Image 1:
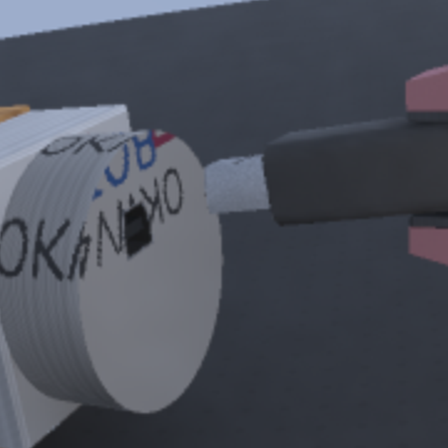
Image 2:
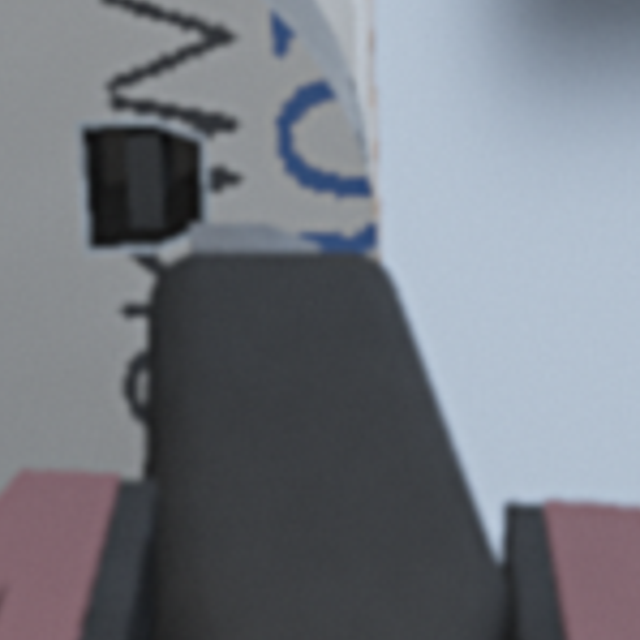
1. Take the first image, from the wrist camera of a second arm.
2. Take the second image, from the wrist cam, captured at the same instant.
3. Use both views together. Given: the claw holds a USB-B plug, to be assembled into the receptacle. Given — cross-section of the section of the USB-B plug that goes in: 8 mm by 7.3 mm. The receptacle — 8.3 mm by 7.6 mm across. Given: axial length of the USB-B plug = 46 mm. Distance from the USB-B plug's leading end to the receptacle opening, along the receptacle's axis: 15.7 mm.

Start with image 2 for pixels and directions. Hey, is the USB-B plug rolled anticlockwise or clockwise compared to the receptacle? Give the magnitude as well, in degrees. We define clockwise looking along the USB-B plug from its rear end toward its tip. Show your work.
Across its tip, its midline runs from (188, 289) to (316, 289)
Matched to the receptacle, that would run from (188, 294) to (316, 284)
So it's rolled about 5° clockwise
So: clockwise, 5 degrees
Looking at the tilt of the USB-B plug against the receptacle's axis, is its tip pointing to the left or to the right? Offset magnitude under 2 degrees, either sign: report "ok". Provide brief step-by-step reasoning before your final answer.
Tip at (252, 289)
30 mm back along its center line: (305, 585)
If it were straight, that would be at (241, 591)
The difference has a component of 63.3 px to the right
At about 24.41 px/mm, that's 63.3 / 24.41 = 2.6 mm
Its rear end leans asin(2.6 / 30) = 5° that way, so its tip points to the left
So: left
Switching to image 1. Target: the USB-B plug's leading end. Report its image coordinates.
(215, 185)
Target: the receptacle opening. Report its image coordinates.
(136, 228)
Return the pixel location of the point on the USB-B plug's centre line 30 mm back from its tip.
(395, 165)
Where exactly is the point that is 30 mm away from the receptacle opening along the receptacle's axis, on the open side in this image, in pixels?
(302, 230)
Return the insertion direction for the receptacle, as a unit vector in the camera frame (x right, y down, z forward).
[-0.82, 0.03, 0.58]
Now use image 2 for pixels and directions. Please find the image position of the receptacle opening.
(144, 185)
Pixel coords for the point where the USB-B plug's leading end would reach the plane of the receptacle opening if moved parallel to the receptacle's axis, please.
(256, 190)
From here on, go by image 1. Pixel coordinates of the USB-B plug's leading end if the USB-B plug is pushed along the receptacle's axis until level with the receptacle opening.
(131, 186)
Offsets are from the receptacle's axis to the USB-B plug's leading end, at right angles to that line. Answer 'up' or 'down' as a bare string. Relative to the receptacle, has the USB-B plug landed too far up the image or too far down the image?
up
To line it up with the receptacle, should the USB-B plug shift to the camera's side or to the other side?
the other side
